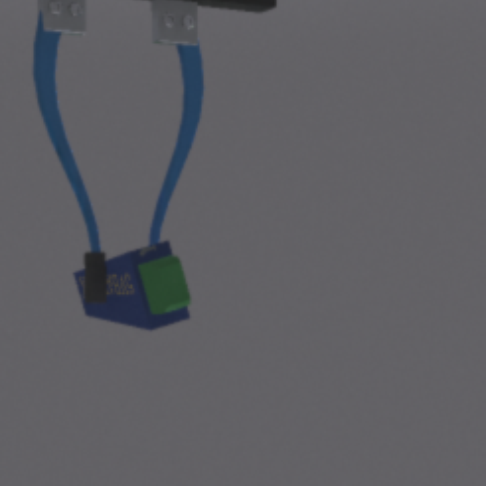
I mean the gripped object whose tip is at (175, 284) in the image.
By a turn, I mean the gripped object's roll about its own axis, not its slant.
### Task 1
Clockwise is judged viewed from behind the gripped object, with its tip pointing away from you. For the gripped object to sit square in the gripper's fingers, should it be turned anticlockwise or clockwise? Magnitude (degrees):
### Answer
Anticlockwise, 16 degrees
